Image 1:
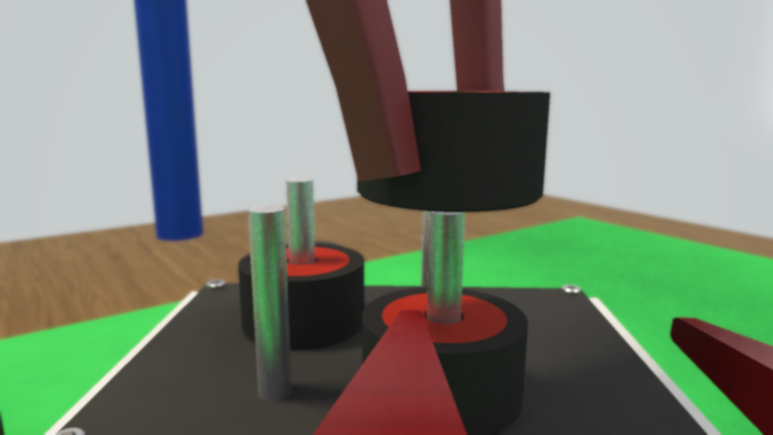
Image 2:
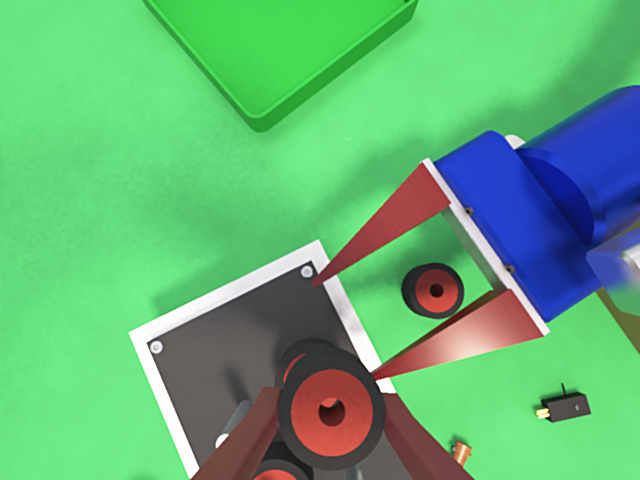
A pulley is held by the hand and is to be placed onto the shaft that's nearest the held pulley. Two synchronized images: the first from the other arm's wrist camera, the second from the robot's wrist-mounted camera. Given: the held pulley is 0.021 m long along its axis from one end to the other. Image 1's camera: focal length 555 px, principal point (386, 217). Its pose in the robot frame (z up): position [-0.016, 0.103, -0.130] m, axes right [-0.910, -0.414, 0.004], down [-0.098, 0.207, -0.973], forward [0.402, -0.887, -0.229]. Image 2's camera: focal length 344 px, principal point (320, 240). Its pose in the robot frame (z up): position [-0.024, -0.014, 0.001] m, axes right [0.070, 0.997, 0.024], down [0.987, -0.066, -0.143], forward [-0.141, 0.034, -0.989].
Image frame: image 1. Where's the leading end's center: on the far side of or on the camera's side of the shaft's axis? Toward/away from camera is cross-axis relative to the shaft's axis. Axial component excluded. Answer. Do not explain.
Camera's side

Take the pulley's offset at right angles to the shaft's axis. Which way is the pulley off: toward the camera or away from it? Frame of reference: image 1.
Toward the camera, 7.4 mm.

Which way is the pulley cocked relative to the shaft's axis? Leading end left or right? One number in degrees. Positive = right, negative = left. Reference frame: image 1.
0

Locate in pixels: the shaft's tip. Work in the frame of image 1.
(447, 210)

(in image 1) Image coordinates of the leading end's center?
(448, 193)

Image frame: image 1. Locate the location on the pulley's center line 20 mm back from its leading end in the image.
(451, 97)

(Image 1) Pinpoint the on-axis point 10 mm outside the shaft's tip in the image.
(448, 167)

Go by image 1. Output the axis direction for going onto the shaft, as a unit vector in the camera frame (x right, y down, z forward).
[0.00, 0.97, 0.23]

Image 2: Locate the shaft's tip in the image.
(313, 397)

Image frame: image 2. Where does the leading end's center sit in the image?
(329, 394)

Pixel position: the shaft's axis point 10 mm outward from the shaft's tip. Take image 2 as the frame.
(313, 405)

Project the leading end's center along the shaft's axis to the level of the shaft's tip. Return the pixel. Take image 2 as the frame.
(328, 390)

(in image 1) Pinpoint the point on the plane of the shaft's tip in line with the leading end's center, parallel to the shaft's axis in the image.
(447, 218)
